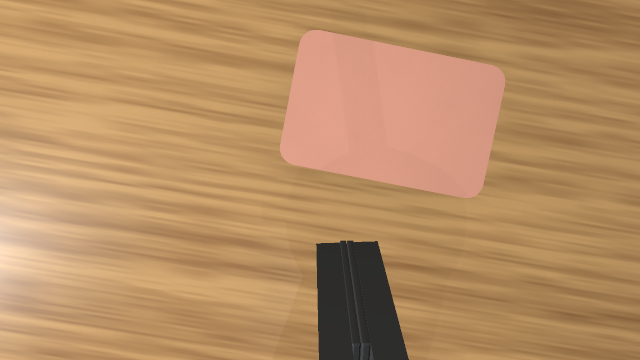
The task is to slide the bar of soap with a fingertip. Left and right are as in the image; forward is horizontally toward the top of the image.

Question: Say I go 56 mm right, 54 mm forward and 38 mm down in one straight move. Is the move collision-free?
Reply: No
